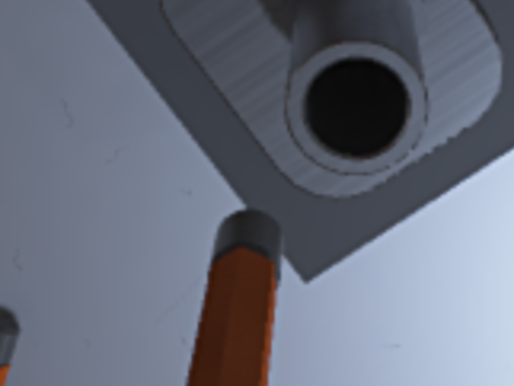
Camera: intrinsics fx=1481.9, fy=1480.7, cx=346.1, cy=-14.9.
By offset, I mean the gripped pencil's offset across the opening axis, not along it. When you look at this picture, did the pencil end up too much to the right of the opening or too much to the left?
left
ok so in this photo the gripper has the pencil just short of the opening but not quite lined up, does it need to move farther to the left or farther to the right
farther to the right
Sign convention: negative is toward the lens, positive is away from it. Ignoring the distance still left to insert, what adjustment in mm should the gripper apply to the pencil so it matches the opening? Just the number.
-3.2
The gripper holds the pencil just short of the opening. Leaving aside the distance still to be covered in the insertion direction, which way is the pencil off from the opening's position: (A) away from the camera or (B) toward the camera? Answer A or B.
A
